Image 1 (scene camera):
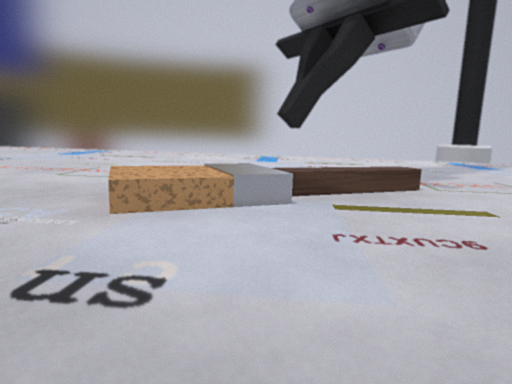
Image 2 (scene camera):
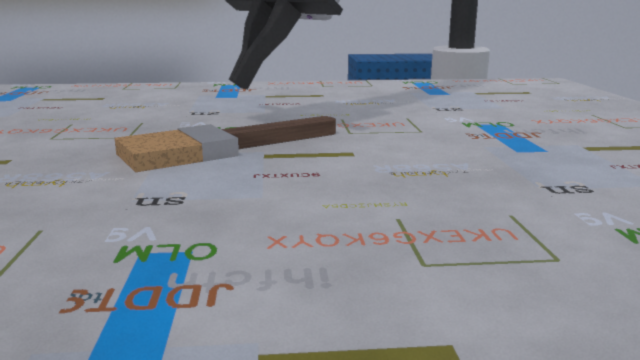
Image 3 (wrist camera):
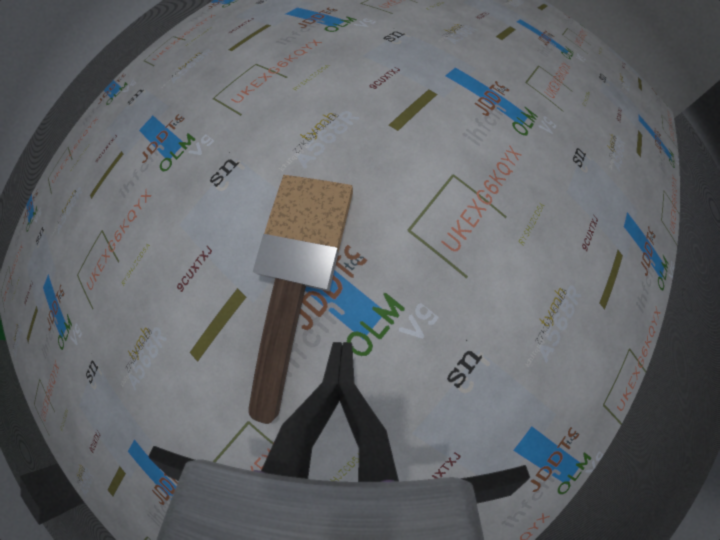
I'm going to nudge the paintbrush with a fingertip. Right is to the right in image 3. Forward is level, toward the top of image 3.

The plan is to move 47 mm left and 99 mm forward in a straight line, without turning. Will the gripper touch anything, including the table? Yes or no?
No
